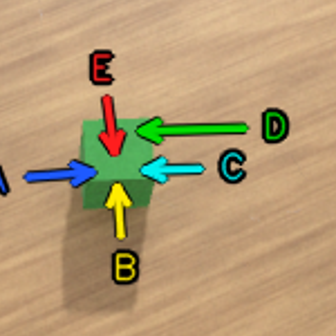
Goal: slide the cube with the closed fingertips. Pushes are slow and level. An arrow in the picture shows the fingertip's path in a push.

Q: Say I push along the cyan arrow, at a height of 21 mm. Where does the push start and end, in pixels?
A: From [200, 168] to [145, 170]

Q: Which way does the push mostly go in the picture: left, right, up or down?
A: left

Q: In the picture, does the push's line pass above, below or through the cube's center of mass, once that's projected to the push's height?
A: Below it

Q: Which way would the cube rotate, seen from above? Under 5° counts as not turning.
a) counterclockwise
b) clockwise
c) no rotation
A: b
